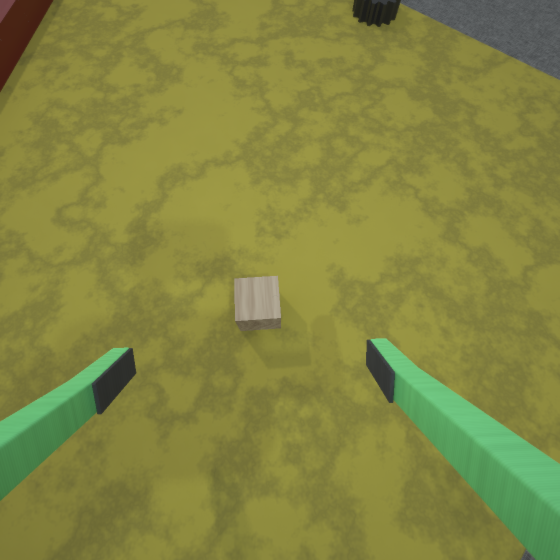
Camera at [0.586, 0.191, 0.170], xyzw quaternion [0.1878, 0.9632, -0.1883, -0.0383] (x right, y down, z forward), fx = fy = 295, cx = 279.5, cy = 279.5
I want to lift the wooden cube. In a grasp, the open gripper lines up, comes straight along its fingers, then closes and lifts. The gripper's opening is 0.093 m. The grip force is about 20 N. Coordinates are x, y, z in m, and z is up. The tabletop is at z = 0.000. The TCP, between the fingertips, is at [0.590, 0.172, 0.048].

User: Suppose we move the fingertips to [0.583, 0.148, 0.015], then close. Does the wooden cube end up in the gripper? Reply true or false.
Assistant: true

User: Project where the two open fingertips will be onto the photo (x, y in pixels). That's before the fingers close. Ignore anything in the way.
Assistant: [167, 320] and [339, 314]

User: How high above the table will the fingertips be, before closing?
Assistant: 0.015 m
